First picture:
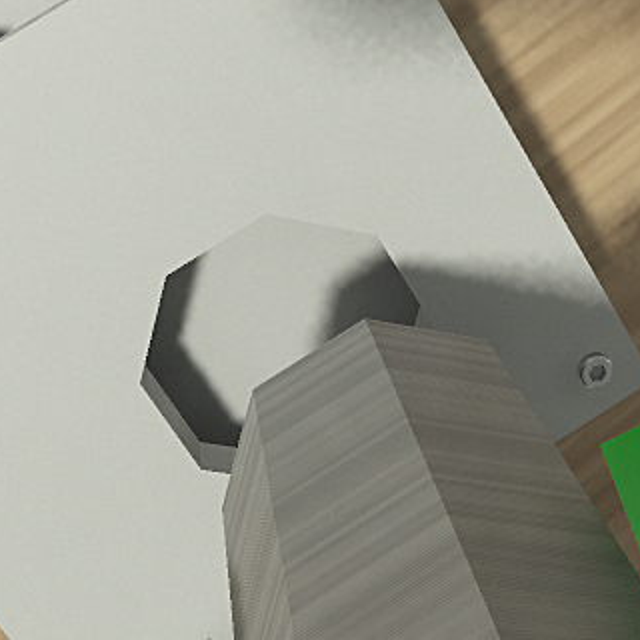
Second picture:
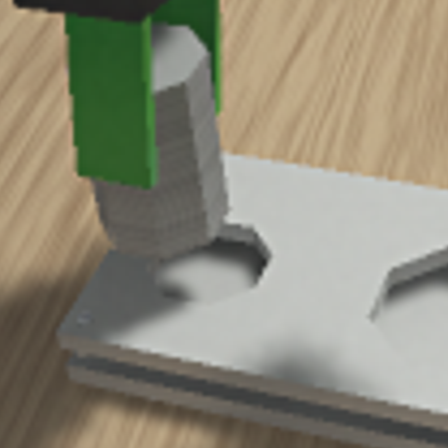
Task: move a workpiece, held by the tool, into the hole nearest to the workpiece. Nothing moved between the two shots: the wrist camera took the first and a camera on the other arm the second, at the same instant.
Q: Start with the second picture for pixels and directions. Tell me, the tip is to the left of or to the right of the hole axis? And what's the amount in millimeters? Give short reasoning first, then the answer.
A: Tip at [164, 217], hole at [209, 260]
Gap along the axis ≈ 16.2 mm
Pushed straight in, it lands at [173, 266]
Its miss has a component of 36.1 px to the left
Scale that way ≈ 3.93 px/mm
Offset = 36.1 / 3.93 = 9.2 mm
Answer: Left, 9.2 mm
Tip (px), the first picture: [386, 470]
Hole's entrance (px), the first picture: [288, 353]
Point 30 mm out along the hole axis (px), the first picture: [327, 517]
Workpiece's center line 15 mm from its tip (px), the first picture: [423, 572]
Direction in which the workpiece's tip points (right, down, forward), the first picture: [-0.16, -0.18, 0.97]
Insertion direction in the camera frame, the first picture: [-0.15, -0.17, 0.97]
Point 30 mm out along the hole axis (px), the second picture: [195, 167]
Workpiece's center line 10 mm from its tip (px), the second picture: [158, 185]
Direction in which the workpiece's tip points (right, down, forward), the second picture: [-0.02, 0.70, 0.71]
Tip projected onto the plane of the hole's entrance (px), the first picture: [358, 389]
